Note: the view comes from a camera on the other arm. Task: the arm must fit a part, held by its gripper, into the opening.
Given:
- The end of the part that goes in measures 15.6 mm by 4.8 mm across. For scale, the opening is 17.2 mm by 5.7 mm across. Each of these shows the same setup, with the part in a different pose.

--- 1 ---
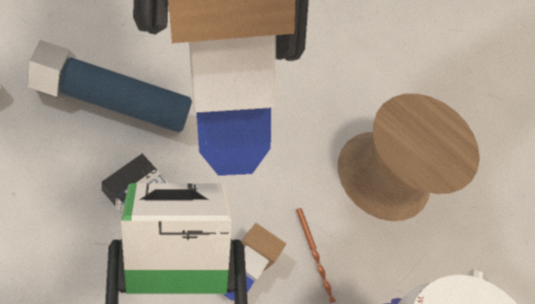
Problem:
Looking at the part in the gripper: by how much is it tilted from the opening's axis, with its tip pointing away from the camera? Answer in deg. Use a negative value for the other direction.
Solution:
-2
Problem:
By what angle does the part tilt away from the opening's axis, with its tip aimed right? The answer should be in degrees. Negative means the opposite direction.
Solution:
5
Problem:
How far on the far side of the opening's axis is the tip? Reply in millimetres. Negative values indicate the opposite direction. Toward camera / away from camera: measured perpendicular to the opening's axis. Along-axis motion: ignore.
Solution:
-9
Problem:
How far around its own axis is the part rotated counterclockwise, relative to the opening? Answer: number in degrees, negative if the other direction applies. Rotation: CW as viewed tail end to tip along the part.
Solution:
-5
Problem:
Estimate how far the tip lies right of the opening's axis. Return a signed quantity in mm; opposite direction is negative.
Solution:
15

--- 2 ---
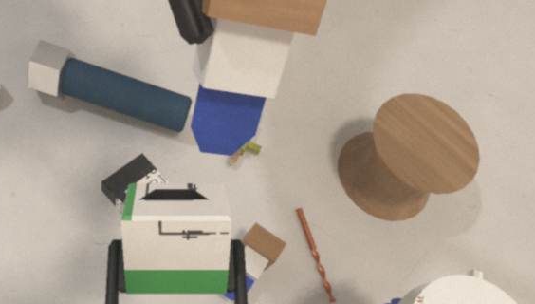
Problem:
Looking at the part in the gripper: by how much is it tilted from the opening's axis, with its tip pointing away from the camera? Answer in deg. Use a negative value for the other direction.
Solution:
0
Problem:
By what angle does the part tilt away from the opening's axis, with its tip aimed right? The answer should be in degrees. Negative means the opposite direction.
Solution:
-11
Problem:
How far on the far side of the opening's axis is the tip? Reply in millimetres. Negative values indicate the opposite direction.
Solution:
-3
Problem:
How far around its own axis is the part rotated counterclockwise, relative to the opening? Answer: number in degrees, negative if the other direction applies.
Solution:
8
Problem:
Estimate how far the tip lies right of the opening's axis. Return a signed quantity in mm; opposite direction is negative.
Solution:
10

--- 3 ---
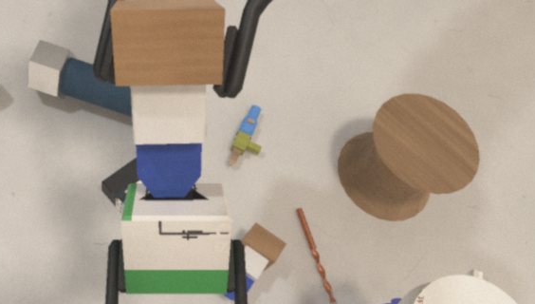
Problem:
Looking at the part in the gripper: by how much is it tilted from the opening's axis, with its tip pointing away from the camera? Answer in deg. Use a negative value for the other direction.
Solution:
-1
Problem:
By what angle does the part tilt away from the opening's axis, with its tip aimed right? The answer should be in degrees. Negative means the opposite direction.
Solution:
0
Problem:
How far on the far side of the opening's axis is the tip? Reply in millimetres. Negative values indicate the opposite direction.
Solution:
-2
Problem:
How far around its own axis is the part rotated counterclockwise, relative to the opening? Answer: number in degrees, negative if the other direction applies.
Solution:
3
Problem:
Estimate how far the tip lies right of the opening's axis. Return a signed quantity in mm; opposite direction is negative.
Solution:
-1

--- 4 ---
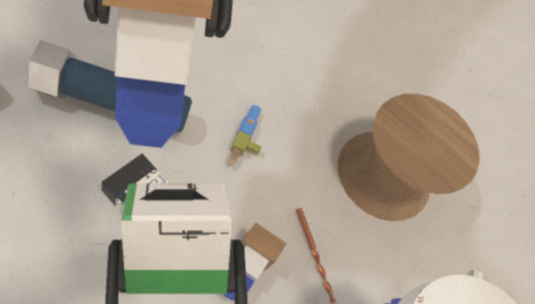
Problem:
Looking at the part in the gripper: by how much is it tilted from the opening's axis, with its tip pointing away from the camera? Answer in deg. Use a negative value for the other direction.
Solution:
-5
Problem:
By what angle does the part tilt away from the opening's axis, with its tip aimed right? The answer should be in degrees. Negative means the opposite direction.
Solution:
-7
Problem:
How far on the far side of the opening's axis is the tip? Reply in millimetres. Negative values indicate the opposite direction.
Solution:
1
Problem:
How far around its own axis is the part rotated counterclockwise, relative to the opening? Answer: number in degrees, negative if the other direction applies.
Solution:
0
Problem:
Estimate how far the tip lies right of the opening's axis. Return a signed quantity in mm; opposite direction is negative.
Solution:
-7

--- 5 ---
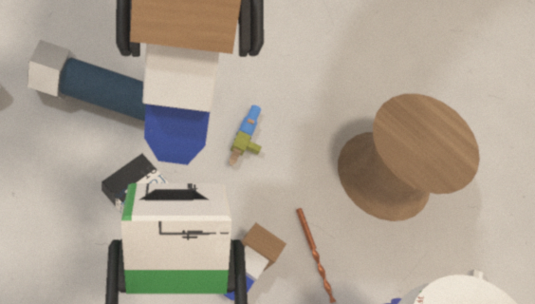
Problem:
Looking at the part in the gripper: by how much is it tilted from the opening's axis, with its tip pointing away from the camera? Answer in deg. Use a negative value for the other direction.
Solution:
0
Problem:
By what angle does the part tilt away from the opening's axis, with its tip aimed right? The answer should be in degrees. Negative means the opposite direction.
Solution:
-6
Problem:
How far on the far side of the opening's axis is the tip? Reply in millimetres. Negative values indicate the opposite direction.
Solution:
5
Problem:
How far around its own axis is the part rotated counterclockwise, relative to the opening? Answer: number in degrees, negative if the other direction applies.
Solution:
-6
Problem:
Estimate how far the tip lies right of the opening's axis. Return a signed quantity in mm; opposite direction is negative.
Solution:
0
